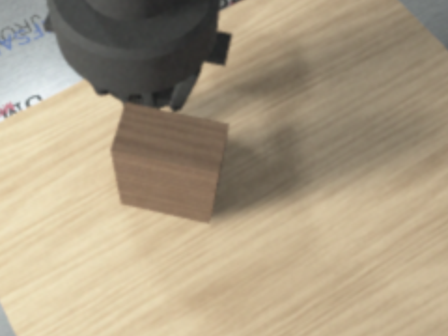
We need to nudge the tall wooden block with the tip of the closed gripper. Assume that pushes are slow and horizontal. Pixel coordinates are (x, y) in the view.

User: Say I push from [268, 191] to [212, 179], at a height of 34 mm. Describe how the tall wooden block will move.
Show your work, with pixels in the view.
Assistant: In the view, it goes mostly left.
The center of mass is at [170, 167].
The push's line passes through the center of mass.
Pushing left, through the center of mass, slides it with almost no turn.
Answer: It slides along with almost no turn.
